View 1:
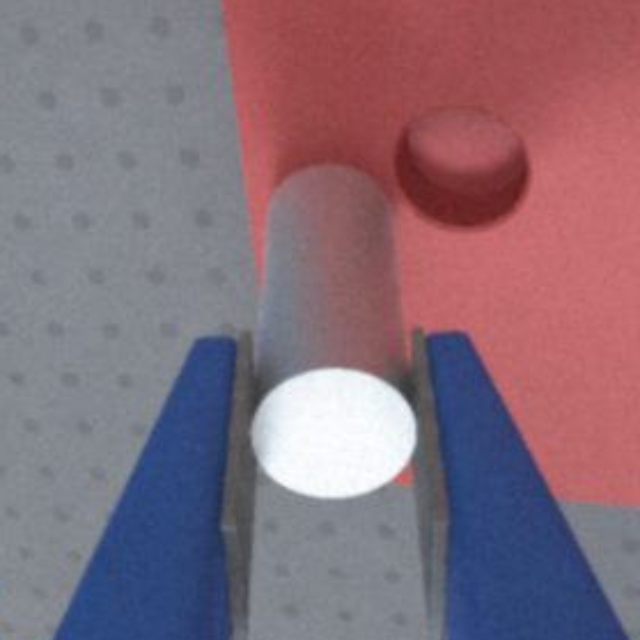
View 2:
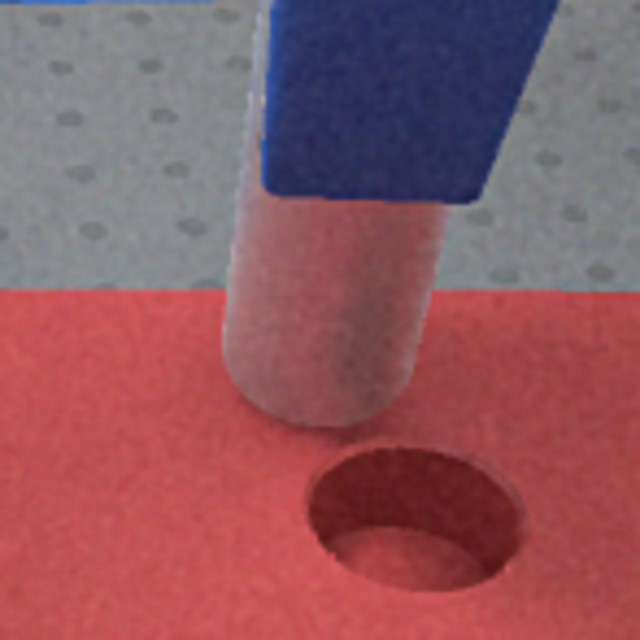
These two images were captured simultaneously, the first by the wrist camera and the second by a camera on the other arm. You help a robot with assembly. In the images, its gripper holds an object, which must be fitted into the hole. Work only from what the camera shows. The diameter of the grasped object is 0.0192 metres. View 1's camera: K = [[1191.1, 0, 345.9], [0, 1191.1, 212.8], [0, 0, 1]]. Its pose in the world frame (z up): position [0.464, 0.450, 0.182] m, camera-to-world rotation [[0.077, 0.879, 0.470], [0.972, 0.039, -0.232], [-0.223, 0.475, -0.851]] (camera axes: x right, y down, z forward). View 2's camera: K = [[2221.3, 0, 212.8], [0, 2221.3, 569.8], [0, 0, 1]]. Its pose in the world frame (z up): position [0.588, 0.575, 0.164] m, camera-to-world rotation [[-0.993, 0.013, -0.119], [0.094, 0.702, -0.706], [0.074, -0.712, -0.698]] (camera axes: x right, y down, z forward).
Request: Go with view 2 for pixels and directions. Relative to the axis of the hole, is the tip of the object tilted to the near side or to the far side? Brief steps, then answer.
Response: If it were straight, the object would be seen about 52° from end-on
It's seen about 38° from end-on
Its rear end leans 52 - 38 = 14° to the near side, so its tip points to the far side
So: Far side
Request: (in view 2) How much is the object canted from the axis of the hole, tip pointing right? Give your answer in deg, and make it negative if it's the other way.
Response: -2
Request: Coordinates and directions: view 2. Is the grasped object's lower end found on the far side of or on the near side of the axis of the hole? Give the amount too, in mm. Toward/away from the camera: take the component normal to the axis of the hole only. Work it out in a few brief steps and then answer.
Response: View 2: tip at (318, 347), hole at (416, 511)
View 1: tip at (329, 219), hole at (459, 170)
Let g be the gap along the axis, d the offset away from view 2's camera, and s the offset to the right in view 2
s ≈ -11.8 mm
In view 2 it looks 14.2 mm out along the axis: 0.74 g + 0.67 d + 0.03 s = 14.2
In view 1 it looks -16.7 mm across the axis (right is positive): -1.0 d - 0.06 s = -16.7
Solving: g = 3.9 mm, d = 17.4 mm
So: 17.4 mm to the far side
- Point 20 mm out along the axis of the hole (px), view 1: (438, 236)
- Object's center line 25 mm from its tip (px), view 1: (331, 312)
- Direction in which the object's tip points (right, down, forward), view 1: [-0.02, -0.50, 0.87]
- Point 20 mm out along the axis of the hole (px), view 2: (447, 345)
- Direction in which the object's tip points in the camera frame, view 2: [-0.06, 0.52, 0.85]
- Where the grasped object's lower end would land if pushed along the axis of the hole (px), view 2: (314, 377)
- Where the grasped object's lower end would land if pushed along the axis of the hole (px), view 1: (334, 208)
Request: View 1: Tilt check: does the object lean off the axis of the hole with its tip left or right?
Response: Left
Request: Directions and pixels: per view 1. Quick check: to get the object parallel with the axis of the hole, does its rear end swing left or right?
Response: Left
